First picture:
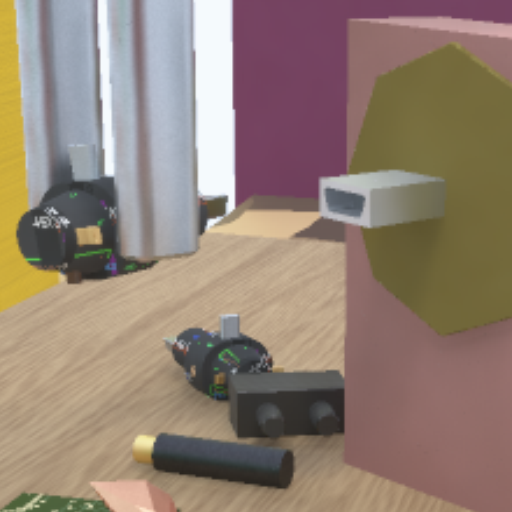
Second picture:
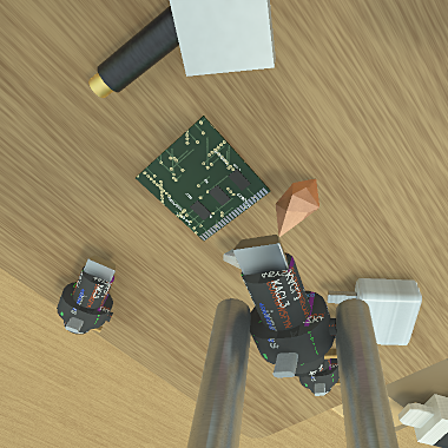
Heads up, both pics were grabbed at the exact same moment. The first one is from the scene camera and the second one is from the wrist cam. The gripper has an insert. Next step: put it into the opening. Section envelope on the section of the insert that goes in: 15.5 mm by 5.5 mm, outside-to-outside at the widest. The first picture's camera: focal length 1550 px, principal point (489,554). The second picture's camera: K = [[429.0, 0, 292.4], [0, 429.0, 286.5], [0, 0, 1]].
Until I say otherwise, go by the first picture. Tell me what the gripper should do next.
Tilt the insert's rear end 3 degrees up in the image and 10 degrees away from the camera, pivoting on its tip. Turn it 10 degrees clockwise, as seen from its rear end. Shift the insert 3.8 mm down in the image. Then guide it straight in.
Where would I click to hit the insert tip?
(207,206)
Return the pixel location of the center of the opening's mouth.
(344,203)
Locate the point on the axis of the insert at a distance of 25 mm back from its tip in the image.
(139,220)
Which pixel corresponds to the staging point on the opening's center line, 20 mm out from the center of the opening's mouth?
(289,210)
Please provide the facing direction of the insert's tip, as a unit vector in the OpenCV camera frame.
[0.52, -0.31, 0.79]
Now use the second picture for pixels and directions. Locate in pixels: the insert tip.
(257,241)
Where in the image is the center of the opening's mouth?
(232,66)
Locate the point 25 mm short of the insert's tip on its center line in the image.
(281,301)
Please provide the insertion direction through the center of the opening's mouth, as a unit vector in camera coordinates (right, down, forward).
[-0.09, -0.78, -0.62]
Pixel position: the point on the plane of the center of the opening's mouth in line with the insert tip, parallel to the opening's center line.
(228,70)
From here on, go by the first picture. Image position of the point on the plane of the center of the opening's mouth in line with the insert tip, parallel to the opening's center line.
(343,188)
